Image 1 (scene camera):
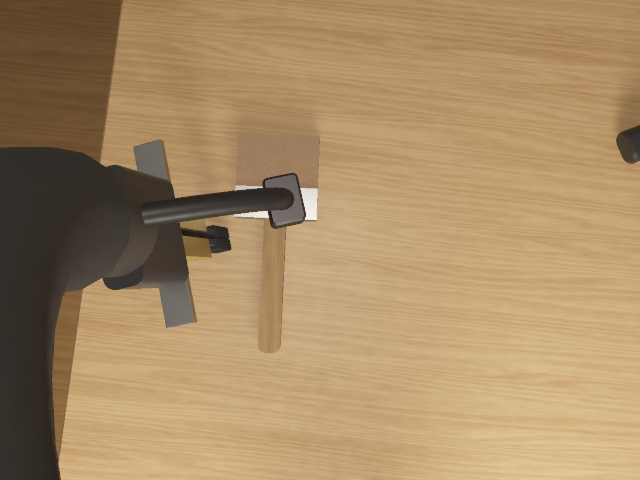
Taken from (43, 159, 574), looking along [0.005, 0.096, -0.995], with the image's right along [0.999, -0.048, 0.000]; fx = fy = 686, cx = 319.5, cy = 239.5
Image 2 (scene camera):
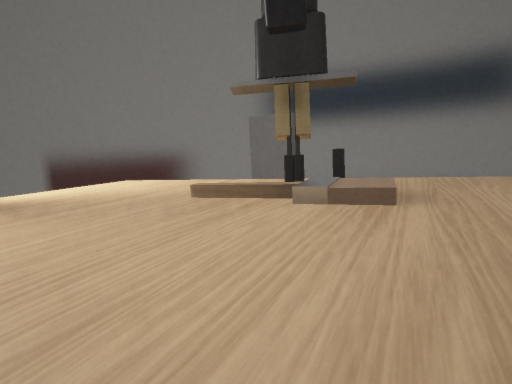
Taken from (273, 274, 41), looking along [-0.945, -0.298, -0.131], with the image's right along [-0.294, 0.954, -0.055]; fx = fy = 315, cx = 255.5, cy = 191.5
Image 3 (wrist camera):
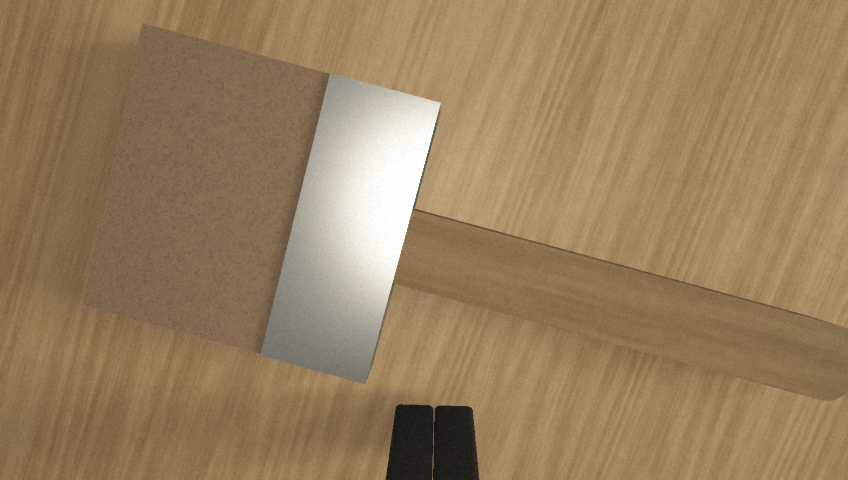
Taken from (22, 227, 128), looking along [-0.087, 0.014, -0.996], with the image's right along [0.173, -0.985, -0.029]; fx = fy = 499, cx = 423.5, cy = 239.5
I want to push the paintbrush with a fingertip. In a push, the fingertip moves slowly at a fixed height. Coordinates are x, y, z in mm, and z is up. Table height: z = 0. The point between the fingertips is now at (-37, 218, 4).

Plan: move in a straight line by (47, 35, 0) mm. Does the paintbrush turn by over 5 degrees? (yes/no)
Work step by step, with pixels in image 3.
The push goes from (433, 429) to (327, 224).
In image 3, it goes mostly up.
The center of mass is at (383, 238).
The push's line passes left of the center of mass.
Pushing up, left of the center of mass, turns it clockwise.
Answer: yes
